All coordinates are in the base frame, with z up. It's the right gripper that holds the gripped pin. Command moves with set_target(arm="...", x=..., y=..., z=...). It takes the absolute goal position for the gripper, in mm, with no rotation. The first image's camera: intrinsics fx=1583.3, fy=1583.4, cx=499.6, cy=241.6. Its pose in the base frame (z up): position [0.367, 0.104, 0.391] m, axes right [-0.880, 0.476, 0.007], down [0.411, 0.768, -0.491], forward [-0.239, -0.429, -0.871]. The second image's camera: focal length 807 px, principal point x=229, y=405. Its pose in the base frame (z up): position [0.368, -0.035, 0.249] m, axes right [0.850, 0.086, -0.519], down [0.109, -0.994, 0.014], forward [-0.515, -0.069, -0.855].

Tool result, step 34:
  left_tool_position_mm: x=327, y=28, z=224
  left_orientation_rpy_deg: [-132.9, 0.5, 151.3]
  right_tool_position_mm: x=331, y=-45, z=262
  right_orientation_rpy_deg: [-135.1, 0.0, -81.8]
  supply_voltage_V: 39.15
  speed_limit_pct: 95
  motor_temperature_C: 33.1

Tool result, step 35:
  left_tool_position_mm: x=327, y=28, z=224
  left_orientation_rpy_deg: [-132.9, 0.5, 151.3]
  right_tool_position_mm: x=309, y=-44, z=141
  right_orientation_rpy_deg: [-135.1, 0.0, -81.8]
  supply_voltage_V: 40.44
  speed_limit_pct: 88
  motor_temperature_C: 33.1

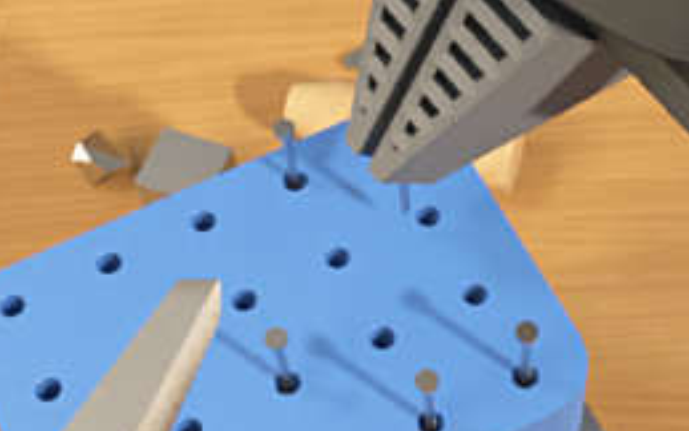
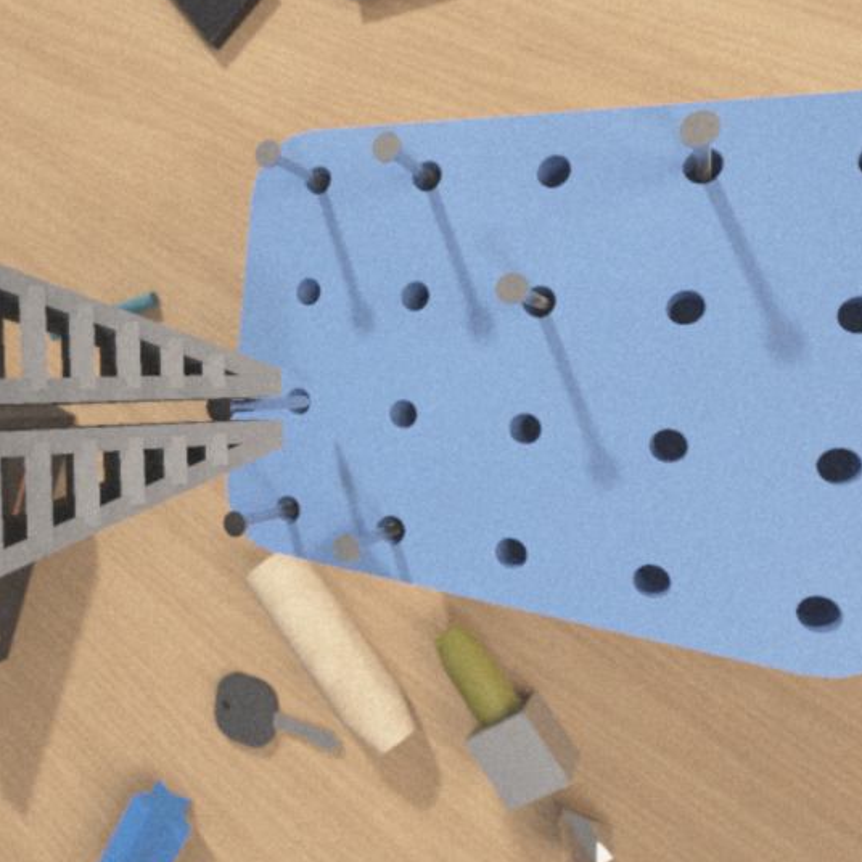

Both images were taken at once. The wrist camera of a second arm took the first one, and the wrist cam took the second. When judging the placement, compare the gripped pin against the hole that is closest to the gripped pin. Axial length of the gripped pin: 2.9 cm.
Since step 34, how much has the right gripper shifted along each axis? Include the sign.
x=-22, y=1, z=-121
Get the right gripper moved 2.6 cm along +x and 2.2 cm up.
set_target(arm="right", x=335, y=-44, z=163)
